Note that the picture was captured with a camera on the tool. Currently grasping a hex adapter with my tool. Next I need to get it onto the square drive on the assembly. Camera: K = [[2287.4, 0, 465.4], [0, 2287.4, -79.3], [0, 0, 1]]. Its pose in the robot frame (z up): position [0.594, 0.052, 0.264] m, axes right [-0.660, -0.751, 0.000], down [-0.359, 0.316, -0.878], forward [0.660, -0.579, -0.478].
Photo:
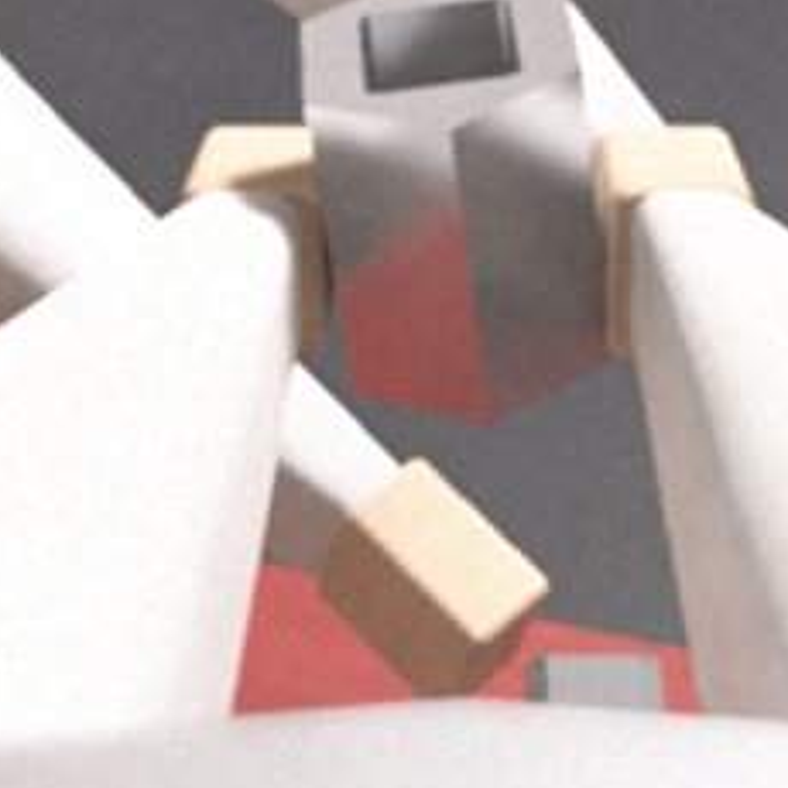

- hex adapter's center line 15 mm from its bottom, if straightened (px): (477, 150)
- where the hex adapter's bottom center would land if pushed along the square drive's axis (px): (476, 602)
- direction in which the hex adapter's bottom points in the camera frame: [0.11, 0.88, 0.47]

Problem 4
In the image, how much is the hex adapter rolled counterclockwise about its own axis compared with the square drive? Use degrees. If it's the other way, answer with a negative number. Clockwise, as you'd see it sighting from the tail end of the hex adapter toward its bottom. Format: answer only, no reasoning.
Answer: 4.7

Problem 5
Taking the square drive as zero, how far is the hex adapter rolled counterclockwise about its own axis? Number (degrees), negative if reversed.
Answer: 4.7

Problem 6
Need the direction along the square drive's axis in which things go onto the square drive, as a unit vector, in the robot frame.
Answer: [0.00, 0.00, -1.00]
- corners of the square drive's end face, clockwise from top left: (538, 651), (648, 651), (656, 738), (541, 738)

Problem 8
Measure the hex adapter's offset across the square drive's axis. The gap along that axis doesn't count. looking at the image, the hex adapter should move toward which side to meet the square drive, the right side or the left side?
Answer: the right side

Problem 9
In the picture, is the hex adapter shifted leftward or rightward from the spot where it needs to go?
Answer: It's shifted leftward.

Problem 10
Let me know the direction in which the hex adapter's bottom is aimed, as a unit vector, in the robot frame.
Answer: [-0.08, -0.08, -0.99]
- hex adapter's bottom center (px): (477, 333)

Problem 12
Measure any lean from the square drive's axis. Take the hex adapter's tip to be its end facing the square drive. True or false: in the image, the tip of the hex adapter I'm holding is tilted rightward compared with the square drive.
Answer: True

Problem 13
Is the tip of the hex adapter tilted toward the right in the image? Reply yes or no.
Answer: yes

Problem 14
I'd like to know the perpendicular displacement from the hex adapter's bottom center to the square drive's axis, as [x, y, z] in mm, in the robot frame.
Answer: [-12.0, -0.6, 0.0]

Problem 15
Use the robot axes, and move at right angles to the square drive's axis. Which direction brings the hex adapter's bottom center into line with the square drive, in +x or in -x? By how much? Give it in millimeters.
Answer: 12.0 mm -x
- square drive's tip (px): (596, 693)

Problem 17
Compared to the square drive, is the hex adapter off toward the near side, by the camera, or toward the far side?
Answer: Toward the far side, 8.3 mm.

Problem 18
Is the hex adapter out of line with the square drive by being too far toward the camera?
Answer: No
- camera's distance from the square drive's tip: 16.9 cm
